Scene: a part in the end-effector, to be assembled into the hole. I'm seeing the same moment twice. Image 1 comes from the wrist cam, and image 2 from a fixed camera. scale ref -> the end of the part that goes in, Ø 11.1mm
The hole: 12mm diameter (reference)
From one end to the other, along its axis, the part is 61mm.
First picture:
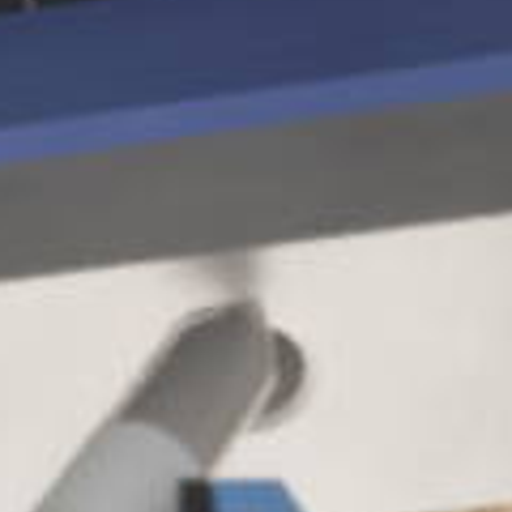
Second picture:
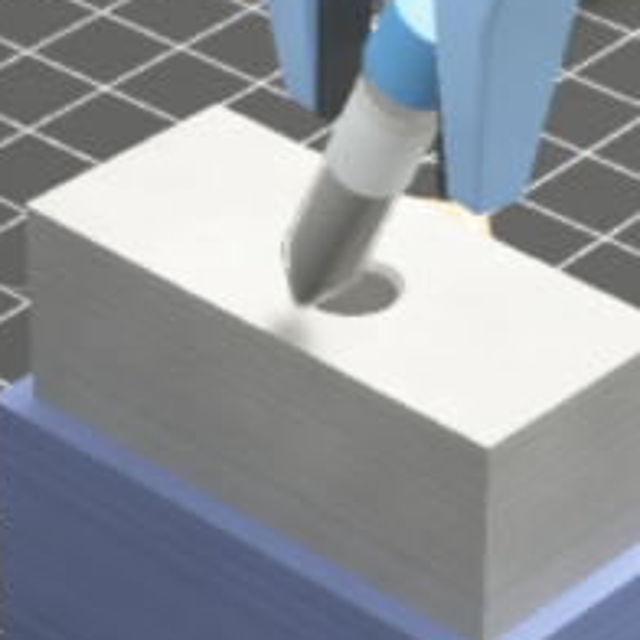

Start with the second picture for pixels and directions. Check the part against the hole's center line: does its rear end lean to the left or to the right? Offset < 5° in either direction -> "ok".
Right
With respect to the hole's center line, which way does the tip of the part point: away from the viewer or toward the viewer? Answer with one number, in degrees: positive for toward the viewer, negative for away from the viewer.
-20
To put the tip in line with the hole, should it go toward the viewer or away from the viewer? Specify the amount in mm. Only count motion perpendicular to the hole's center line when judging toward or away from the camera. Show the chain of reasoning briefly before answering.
The second picture: tip at (300,301), hole at (351,286)
The first picture: tip at (253,311), hole at (251,379)
Let g be the gap along the axis, d the offset away from the second picture's camera, and s the offset to the right in the second picture
s ≈ -6.6 mm
In the second picture it looks -2.0 mm out along the axis: 0.84 g + 0.54 d = -2.0
In the first picture it looks 1.9 mm across the axis (right is positive): 0.55 d - 0.83 s = 1.9
Solving: g = 1.8 mm, d = -6.5 mm
Final answer: 6.5 mm away
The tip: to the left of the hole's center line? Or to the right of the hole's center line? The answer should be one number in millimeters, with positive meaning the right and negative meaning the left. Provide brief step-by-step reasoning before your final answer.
Tip at (300,301), hole at (351,286)
Gap along the axis ≈ 1.9 mm
Pushed straight in, it lands at (300,314)
Its miss has a component of 51.5 px to the left
Scale that way ≈ 7.79 px/mm
Offset = 51.5 / 7.79 = 6.6 mm
Final answer: -6.6
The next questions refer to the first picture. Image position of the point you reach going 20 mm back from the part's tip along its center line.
(182,416)
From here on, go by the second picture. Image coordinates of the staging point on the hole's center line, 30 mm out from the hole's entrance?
(353,85)
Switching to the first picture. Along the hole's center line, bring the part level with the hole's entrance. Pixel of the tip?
(250,301)
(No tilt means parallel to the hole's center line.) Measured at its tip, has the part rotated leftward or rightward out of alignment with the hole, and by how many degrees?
Rightward, 25°
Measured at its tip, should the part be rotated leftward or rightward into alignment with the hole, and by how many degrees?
Leftward, 25°
